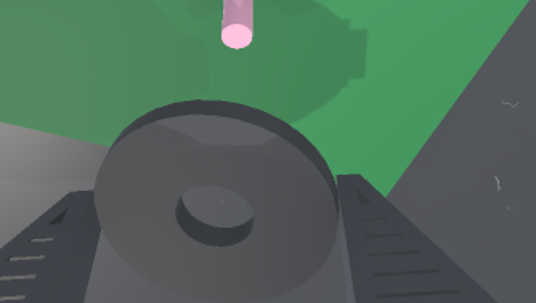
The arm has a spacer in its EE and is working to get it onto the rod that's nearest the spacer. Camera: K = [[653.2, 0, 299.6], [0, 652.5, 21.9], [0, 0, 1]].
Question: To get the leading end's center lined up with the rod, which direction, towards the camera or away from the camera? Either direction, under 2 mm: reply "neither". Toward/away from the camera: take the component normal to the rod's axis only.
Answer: towards
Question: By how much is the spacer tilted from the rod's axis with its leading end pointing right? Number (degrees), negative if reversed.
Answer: 8.6
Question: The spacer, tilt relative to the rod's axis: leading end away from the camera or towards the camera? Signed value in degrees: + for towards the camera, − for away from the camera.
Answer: -8.7
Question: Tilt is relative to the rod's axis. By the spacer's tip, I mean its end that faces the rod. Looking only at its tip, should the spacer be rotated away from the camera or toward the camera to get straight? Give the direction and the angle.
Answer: Toward the camera, 8.7°
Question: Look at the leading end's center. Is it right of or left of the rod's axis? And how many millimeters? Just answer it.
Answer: left, 1.7 mm
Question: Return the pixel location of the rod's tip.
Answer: (236, 36)
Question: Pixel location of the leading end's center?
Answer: (219, 198)
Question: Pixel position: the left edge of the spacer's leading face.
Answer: (103, 182)
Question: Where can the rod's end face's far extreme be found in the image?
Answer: (236, 48)
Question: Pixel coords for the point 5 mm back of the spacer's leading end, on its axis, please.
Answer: (214, 216)
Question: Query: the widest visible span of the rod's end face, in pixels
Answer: 31 px
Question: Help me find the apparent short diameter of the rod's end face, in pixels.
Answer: 24 px
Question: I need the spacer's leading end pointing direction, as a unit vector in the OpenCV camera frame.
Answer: [0.09, -0.45, 0.89]
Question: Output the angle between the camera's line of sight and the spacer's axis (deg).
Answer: 43.5°
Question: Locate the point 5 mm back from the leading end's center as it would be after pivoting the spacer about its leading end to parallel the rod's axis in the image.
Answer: (218, 219)
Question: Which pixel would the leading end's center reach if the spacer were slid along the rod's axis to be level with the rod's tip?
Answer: (229, 48)
